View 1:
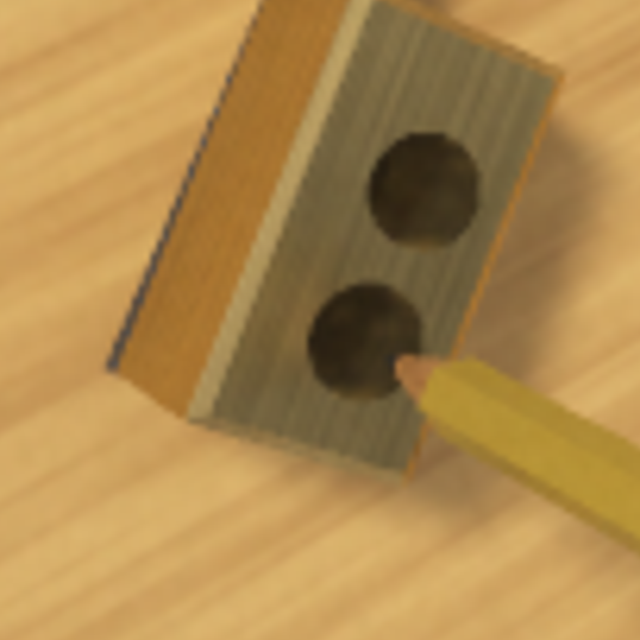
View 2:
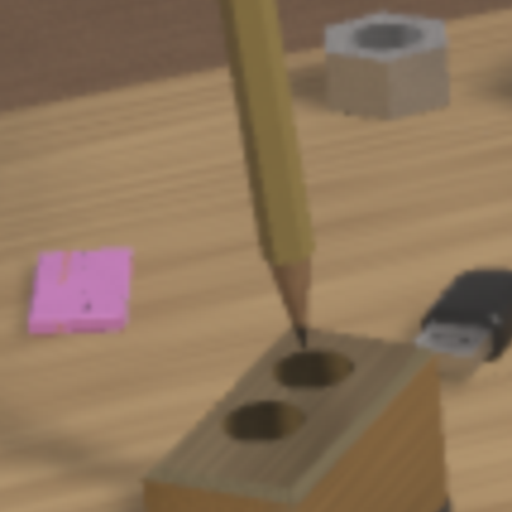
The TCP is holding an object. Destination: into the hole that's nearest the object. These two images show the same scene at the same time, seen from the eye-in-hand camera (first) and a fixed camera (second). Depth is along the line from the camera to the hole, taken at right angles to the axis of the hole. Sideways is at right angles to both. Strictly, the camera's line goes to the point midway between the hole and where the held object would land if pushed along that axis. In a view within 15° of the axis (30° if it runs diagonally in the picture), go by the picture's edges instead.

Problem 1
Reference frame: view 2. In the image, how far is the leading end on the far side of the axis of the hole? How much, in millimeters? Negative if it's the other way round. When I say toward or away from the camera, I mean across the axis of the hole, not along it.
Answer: 1.4

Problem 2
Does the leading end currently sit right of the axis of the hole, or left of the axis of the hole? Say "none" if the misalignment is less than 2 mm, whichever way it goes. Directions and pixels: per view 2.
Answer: none

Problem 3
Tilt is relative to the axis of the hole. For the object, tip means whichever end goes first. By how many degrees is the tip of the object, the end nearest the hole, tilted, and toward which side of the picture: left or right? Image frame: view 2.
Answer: 3° to the right

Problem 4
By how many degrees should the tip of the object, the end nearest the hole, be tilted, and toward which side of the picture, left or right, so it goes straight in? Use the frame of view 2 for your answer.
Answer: 3° to the left

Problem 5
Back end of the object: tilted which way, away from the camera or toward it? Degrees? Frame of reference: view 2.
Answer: Away from the camera, 4°

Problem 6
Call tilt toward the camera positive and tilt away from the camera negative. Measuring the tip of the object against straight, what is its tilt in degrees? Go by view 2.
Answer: +4°
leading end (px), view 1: (388, 358)
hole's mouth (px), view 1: (366, 342)
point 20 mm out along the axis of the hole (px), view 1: (436, 376)
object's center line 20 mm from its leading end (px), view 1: (472, 405)
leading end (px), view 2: (303, 346)
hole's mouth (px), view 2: (312, 369)
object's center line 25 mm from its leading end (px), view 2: (280, 205)
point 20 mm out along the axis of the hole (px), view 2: (301, 260)
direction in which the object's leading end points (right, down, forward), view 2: [0.15, 0.91, 0.38]
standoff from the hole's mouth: 3.7 mm
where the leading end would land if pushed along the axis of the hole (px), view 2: (305, 366)
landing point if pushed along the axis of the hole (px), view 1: (376, 352)

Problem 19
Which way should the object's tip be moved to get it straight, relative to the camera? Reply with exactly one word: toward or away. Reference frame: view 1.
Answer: away

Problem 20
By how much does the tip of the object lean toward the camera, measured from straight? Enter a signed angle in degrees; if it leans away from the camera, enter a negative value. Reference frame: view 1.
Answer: 5°
